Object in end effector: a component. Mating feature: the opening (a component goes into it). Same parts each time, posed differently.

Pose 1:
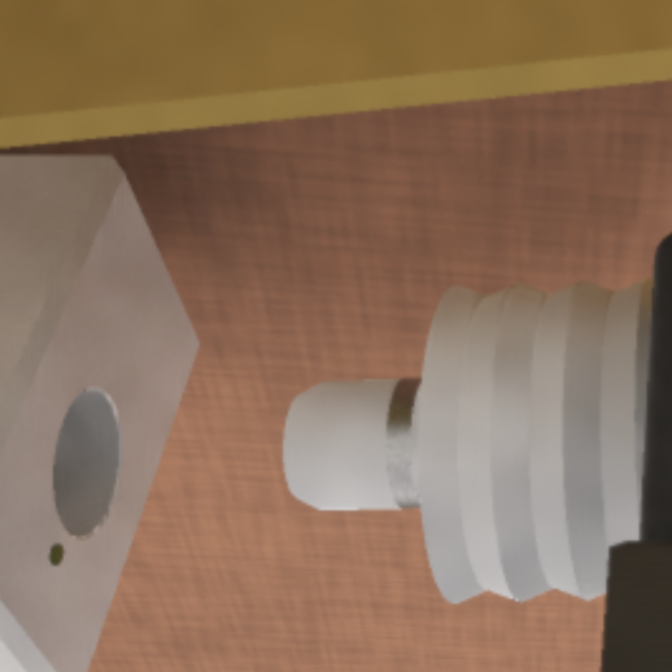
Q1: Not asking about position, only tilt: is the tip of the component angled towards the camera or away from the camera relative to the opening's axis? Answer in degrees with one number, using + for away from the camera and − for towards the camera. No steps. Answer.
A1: 2
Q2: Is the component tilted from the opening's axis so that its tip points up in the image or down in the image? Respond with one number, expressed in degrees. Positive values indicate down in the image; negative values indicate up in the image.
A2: 2

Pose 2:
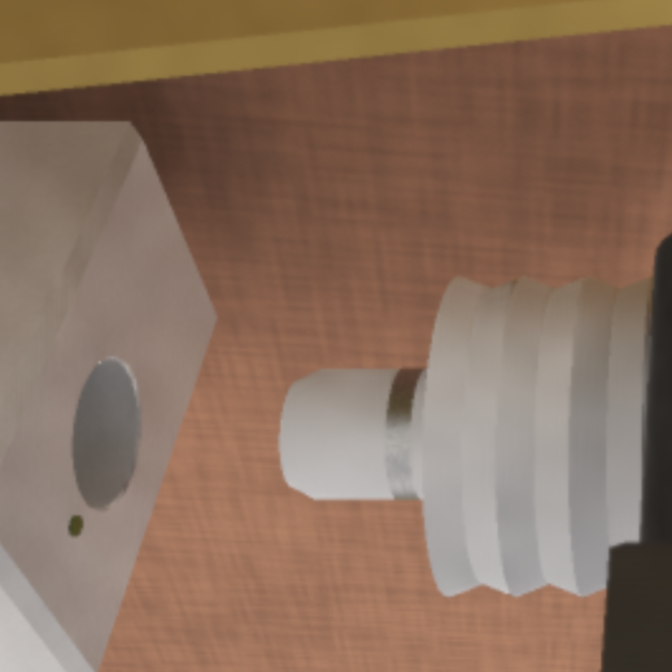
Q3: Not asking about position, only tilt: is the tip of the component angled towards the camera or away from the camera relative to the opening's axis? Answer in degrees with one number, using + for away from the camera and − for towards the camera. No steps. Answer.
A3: 0
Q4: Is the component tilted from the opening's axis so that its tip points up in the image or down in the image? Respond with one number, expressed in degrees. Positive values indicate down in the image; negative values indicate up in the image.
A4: 0

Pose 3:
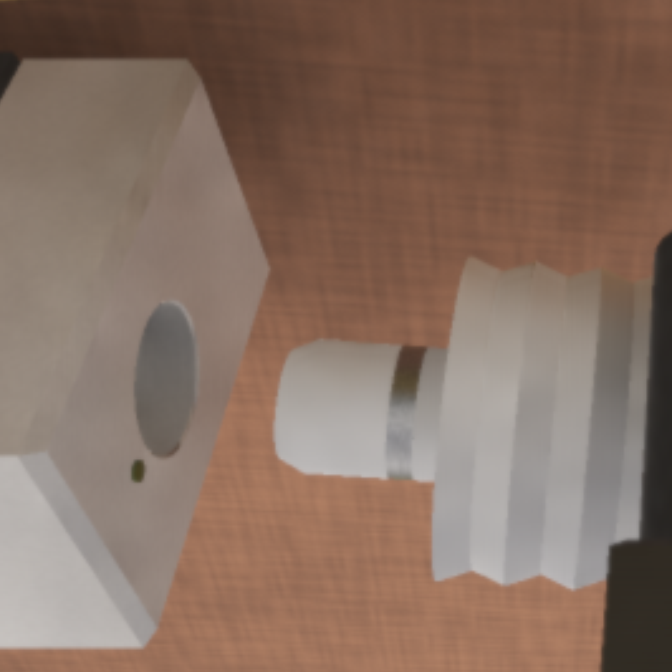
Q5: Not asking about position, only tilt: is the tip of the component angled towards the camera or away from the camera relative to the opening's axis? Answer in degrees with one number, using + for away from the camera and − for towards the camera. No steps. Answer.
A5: -7
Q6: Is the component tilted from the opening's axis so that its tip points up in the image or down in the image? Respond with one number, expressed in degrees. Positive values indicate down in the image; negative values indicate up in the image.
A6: -4

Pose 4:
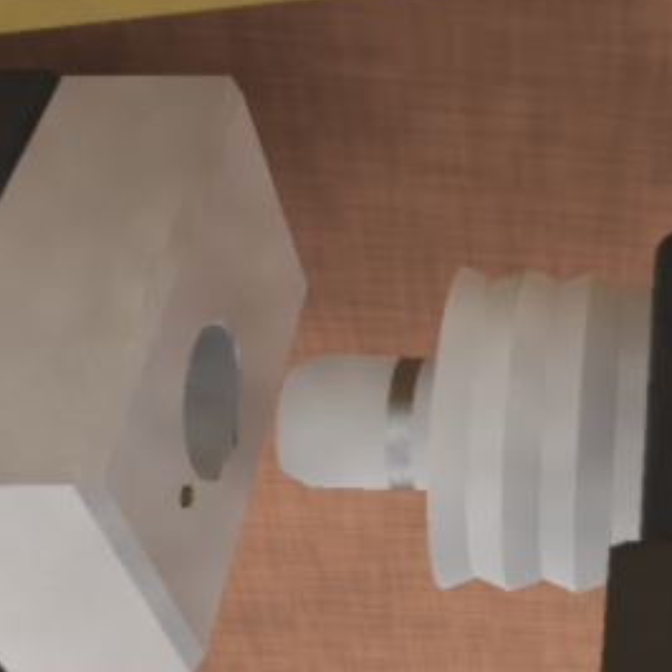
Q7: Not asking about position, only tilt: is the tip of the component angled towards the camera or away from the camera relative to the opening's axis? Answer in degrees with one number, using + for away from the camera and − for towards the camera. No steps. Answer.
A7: -3
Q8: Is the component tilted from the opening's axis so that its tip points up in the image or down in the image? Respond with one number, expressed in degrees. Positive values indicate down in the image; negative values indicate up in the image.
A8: -2

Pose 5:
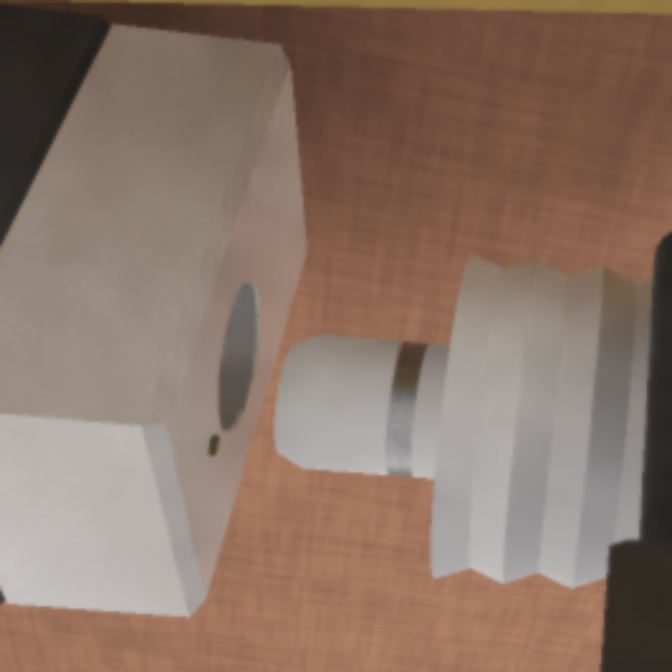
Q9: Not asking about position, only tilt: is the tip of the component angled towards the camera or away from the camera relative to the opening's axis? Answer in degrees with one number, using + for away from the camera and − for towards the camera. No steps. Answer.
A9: 1
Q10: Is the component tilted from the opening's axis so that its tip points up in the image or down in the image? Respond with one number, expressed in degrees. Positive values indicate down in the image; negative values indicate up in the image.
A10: 1

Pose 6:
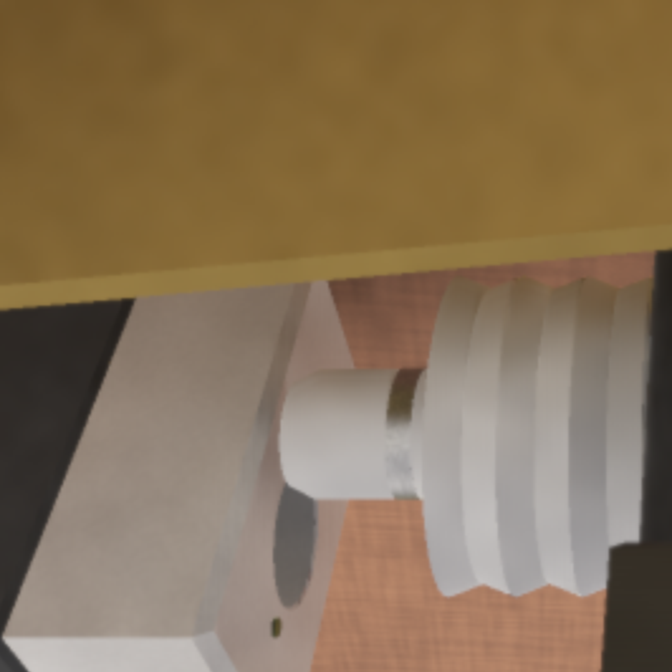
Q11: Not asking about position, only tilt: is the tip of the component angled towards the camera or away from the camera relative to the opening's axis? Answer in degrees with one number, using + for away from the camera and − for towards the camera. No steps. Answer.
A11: 0
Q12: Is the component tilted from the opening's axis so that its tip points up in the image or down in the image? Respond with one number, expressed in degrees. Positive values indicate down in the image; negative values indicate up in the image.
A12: 0

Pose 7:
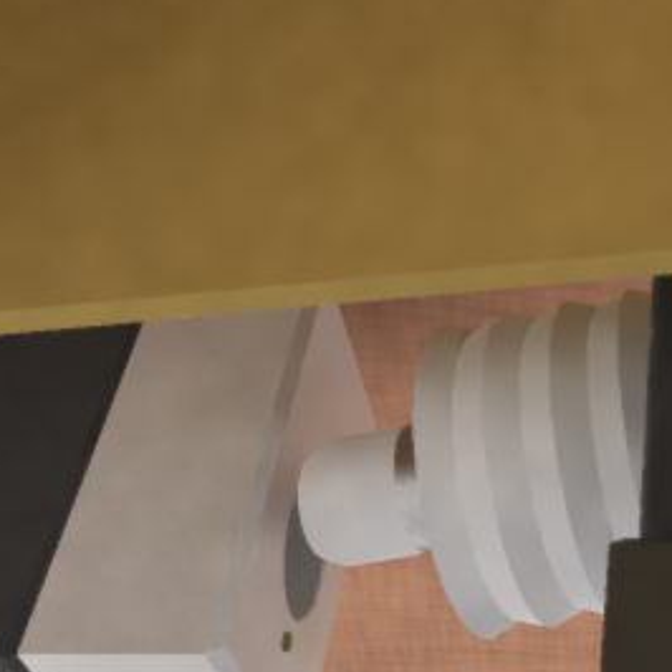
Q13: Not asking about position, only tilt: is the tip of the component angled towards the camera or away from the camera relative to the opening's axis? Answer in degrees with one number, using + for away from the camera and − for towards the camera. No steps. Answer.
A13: 8
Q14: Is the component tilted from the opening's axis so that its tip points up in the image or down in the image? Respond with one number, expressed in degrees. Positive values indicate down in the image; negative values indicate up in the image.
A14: 10

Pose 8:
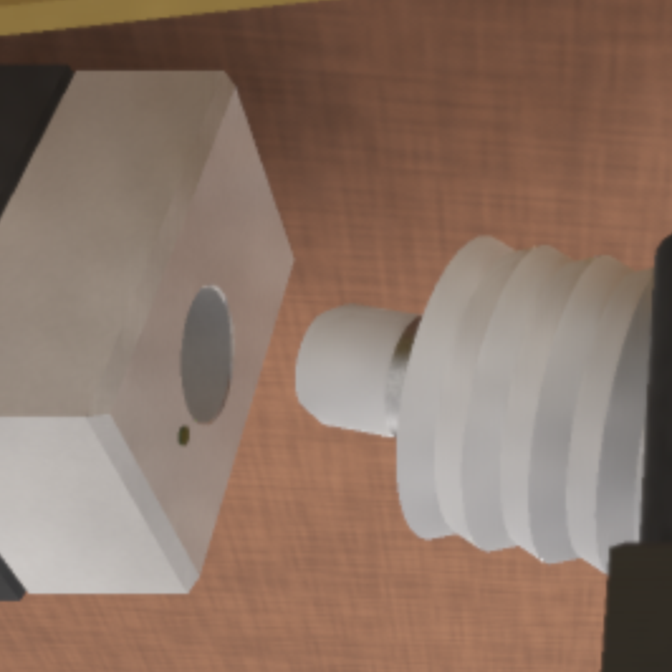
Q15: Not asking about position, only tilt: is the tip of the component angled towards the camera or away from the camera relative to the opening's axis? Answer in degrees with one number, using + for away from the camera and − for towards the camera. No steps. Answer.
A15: 9
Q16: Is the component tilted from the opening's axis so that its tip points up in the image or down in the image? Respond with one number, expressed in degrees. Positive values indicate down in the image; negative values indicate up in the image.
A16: -9
